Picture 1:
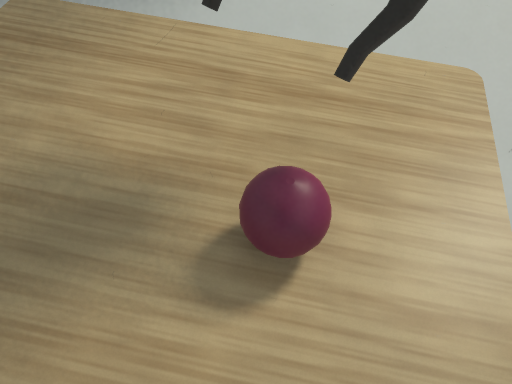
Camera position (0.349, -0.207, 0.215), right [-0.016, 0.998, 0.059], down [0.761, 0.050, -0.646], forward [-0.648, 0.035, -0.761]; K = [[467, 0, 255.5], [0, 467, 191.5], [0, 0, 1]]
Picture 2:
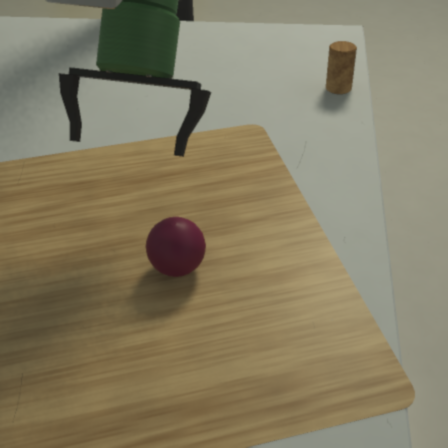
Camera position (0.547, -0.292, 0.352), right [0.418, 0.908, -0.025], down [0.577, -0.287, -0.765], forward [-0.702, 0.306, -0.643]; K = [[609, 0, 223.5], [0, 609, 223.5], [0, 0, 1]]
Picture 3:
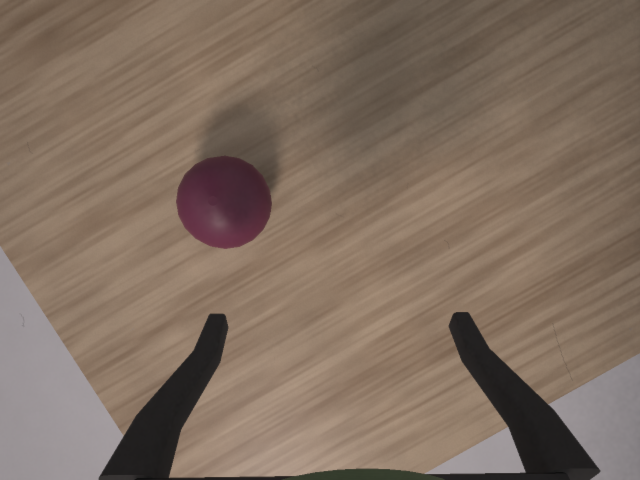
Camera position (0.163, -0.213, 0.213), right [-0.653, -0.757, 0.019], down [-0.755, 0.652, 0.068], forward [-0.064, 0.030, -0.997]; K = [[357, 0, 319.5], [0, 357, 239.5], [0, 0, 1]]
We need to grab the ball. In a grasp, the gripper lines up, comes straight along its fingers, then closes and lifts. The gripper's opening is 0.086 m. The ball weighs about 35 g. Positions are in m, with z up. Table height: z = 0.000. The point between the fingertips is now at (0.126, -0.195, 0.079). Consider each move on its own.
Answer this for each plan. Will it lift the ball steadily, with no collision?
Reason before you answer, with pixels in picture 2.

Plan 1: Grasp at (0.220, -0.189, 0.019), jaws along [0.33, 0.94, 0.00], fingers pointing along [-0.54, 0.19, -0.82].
Open fingertips: (123, 275) and (233, 266)
Their height above the table: 0.019 m
Way in: clear.
The fingers overlap it by 0.008 m from their tips.
They only catch its edge, so the first finger pushes it aside.
Answer: No.

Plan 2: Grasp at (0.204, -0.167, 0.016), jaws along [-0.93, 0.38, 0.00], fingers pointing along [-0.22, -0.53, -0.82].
Open fingertips: (197, 218) and (198, 290)
Their height above the table: 0.016 m
Way in: clear.
The fingers overlap it by 0.016 m from their tips.
They meet a corner or a slope.
That's too steep for friction to hold.
Answer: No.

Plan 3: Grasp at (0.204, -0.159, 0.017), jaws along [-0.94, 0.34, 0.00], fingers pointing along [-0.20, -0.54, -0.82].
Open fingertips: (203, 215) and (209, 286)
Their height above the table: 0.017 m
Way in: clear.
The fingers overlap it by 0.006 m from their tips.
They only catch its edge, so the first finger pushes it aside.
Answer: No.
